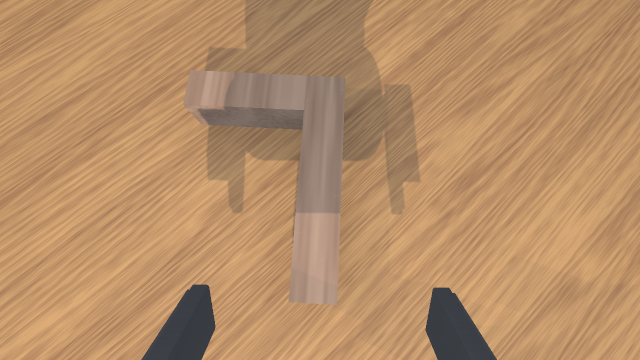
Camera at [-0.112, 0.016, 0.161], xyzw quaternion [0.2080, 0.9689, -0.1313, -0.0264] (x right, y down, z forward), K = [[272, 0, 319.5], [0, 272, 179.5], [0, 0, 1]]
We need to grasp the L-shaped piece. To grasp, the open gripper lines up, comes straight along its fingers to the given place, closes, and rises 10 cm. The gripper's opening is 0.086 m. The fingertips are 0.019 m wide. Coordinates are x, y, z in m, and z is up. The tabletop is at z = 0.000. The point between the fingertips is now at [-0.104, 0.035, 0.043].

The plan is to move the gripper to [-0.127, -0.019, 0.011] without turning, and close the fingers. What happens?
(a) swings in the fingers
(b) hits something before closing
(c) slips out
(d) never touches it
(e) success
e

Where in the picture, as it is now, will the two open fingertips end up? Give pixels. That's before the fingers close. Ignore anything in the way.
[244, 184] and [395, 186]

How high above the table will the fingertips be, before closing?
0.011 m
